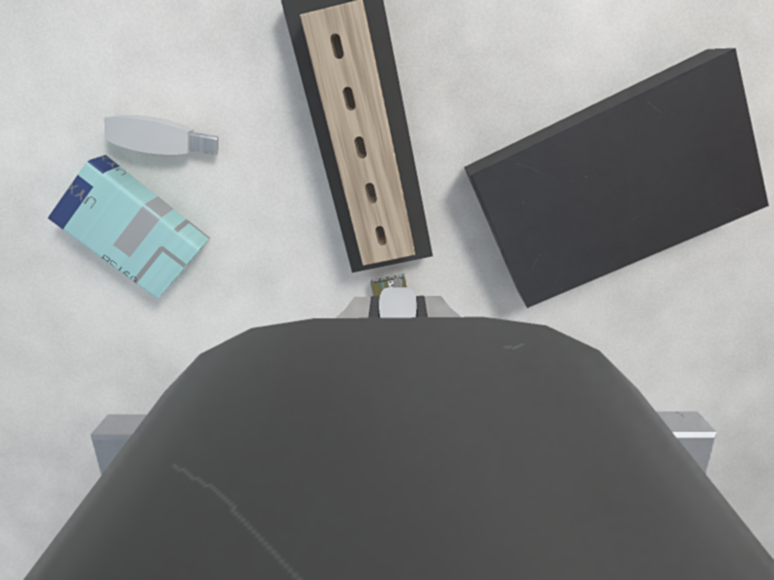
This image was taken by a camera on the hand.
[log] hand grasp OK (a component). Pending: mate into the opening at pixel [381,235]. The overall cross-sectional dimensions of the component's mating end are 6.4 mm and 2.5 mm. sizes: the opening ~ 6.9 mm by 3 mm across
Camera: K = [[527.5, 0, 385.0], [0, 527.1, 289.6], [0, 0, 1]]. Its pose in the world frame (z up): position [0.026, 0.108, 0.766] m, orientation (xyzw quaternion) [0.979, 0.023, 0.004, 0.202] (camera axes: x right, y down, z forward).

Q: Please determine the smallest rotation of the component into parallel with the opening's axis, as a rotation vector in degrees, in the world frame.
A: [2, 1, 0]
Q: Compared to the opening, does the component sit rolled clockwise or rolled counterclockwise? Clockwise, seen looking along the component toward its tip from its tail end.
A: Clockwise
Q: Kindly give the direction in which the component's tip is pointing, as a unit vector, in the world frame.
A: [0.02, -0.03, -1.00]
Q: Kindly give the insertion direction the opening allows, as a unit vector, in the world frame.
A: [0.00, 0.00, -1.00]
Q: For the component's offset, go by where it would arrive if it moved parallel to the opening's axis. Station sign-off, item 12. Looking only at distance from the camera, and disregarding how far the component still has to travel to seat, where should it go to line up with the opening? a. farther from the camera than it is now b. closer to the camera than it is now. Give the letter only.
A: b
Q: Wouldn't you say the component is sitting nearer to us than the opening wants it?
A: No
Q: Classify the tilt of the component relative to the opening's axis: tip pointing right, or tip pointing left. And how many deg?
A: Right, 1 degree
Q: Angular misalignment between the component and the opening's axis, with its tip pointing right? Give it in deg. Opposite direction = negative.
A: 1
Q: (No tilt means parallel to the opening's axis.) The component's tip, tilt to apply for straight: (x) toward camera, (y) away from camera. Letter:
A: x
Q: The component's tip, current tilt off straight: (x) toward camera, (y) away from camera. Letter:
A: y
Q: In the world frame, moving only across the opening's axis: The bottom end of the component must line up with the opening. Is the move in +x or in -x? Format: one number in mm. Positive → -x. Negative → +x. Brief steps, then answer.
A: Move right ≈ -4.9 mm, along [1.00, 0.06, 0.00]
Move away from the camera ≈ -7.1 mm, along [0.06, -1.00, 0.00]
x: -4.9 × 1.0 + -7.1 × 0.06 = -5.3 mm
Answer: 5.3
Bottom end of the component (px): (397, 287)
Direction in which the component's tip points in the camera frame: [0.02, -0.36, 0.93]
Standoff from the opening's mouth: 27.3 mm
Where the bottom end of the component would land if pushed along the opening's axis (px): (396, 255)
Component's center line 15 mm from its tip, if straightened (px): (398, 310)
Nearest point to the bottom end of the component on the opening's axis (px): (380, 264)
